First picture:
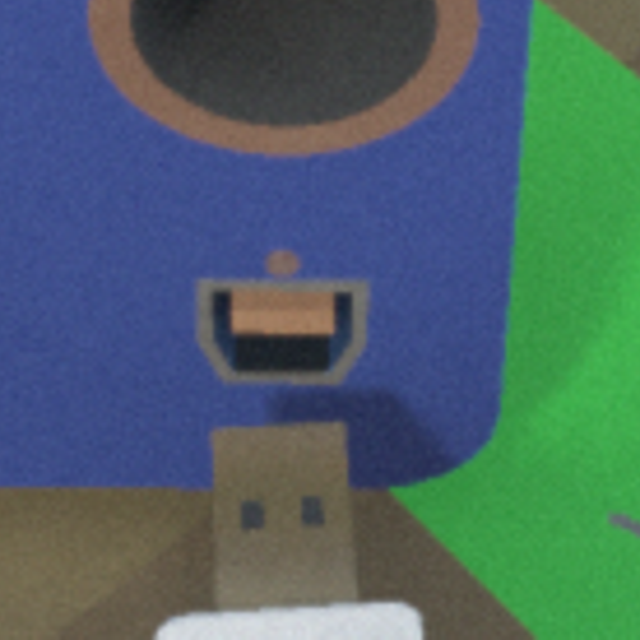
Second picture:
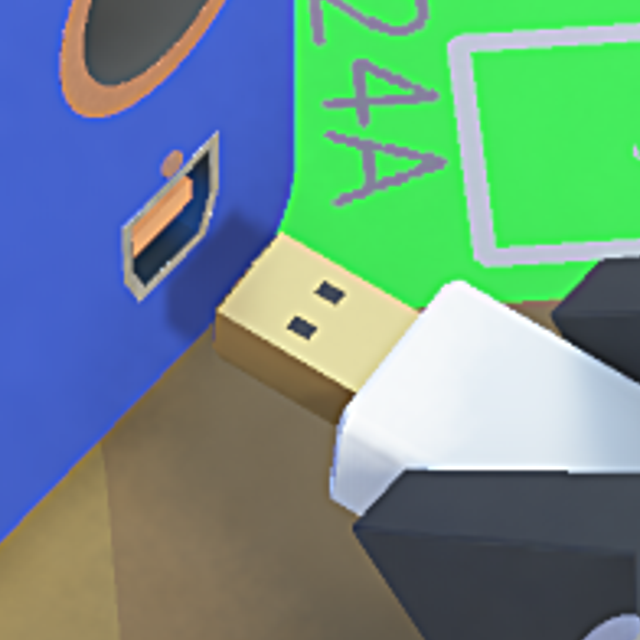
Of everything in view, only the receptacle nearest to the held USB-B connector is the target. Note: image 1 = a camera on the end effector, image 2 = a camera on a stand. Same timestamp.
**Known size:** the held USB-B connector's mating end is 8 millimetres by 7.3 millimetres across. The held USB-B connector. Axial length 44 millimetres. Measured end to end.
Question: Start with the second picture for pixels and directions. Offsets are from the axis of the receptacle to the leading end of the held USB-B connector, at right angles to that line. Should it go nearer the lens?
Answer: Yes
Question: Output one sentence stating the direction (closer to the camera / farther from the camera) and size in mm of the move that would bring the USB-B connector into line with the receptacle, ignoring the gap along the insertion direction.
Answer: Move it 2.9 mm closer to the camera.
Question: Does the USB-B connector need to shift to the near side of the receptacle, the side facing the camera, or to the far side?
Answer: near
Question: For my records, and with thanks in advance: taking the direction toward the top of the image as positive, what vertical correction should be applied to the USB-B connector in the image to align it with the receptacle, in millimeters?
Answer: +1.9 mm
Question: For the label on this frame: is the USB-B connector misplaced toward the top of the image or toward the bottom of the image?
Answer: Bottom
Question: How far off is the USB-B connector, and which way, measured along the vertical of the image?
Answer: 1.9 mm toward the bottom
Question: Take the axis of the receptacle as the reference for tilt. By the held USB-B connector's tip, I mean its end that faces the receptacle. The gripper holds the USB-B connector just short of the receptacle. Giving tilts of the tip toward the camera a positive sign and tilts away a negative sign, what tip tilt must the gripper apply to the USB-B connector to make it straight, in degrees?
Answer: -7°
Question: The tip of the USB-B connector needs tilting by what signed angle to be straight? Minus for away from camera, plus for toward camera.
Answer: -7°
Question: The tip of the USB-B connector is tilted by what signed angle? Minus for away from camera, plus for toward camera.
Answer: +7°
